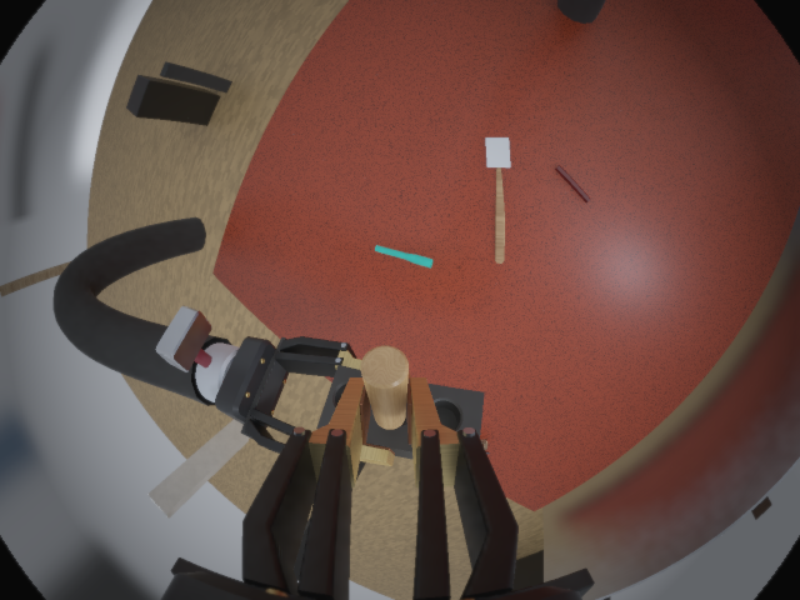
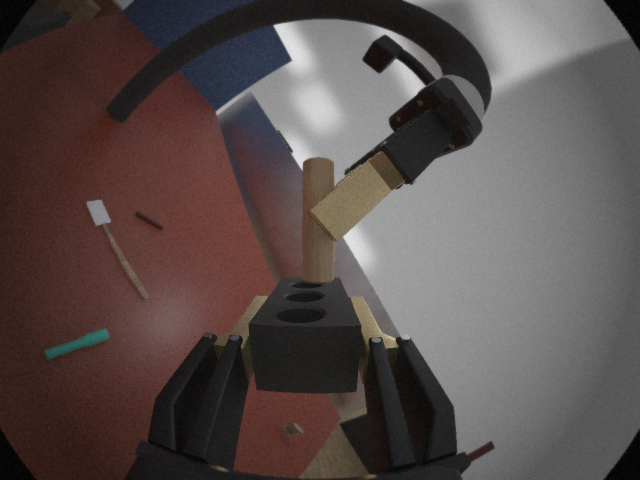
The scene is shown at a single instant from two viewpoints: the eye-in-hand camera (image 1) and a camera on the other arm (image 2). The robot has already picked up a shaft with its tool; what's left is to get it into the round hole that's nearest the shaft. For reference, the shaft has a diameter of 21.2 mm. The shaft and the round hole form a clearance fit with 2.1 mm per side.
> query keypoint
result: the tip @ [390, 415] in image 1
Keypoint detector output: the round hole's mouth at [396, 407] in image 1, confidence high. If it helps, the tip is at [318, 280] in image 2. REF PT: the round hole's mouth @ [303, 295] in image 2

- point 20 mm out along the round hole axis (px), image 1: [396, 398]
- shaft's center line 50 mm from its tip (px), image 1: [387, 389]
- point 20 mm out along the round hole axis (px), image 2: [303, 267]
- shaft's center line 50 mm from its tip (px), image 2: [318, 205]
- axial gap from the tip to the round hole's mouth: 11.2 mm
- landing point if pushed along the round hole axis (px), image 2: [318, 296]
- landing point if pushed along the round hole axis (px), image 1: [390, 419]

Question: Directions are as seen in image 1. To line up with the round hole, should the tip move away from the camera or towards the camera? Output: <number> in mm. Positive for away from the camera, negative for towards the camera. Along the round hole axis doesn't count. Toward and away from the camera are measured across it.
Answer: 8.7

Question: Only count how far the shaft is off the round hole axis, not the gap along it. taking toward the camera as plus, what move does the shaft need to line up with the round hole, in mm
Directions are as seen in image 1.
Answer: -8.7 mm
